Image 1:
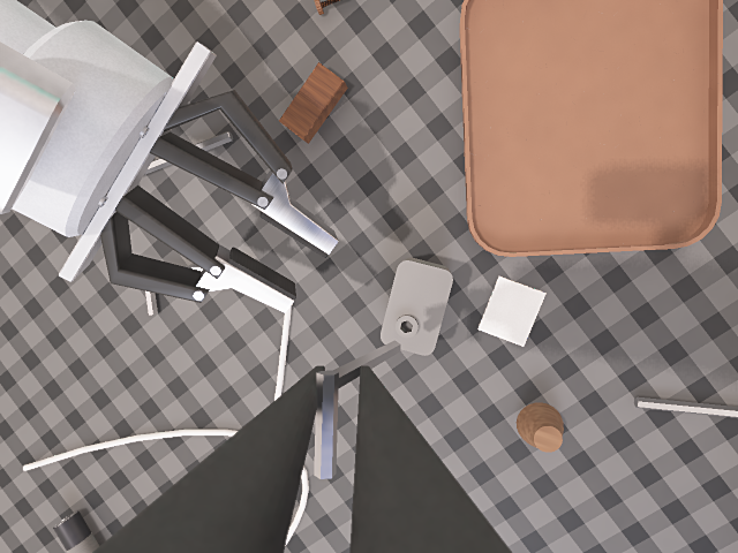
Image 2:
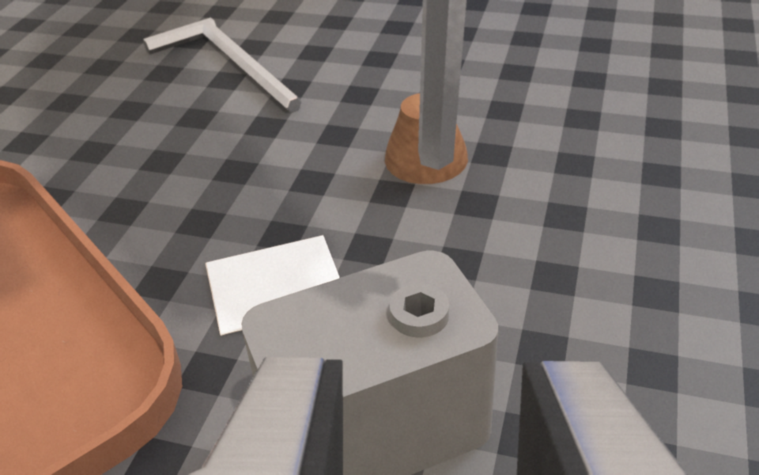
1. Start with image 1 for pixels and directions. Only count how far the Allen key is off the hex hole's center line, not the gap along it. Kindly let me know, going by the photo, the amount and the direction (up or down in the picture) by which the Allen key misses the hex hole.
Down, 2.1 mm
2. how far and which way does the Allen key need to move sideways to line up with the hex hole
3.4 mm right
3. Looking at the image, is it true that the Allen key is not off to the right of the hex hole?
Yes
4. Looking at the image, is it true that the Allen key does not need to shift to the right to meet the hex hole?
No
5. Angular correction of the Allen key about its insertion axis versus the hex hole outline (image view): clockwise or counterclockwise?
clockwise
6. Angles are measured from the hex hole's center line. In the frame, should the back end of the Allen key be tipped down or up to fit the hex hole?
down
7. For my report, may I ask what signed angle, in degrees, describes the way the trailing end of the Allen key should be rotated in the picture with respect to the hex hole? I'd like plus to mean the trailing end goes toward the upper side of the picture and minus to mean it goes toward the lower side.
-5°
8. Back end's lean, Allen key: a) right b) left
b
